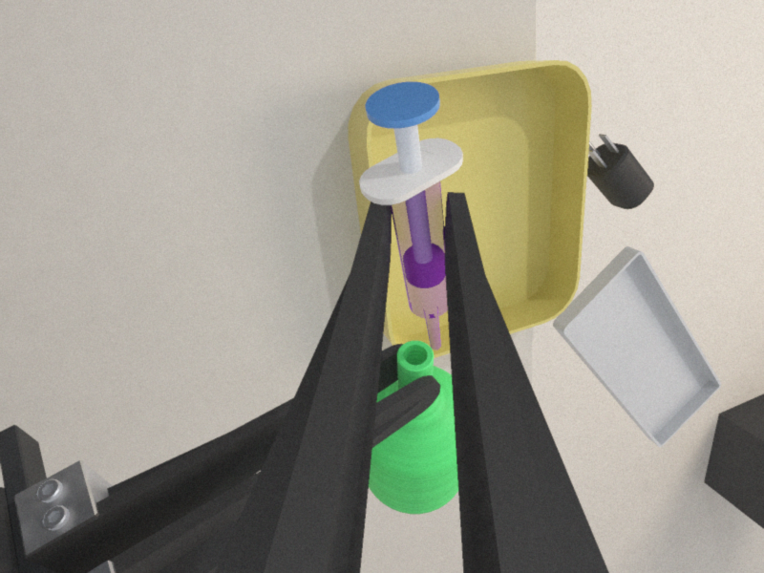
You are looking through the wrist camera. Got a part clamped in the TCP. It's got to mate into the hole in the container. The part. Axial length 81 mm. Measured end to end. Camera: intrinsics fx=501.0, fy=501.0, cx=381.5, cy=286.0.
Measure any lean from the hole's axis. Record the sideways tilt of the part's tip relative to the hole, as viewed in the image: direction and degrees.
Right, 7°
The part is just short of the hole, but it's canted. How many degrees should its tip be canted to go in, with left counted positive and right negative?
+7°
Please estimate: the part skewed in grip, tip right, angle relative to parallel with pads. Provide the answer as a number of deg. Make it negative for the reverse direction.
7
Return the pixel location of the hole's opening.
(415, 354)
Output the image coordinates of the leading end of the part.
(435, 345)
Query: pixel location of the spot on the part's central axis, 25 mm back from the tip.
(428, 293)
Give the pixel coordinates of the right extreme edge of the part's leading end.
(441, 345)
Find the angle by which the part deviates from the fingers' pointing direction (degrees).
74
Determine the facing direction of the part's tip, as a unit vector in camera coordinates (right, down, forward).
[0.16, 0.65, 0.74]
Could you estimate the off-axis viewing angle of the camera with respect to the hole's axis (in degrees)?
33
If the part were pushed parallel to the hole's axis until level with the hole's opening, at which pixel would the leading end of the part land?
(435, 354)
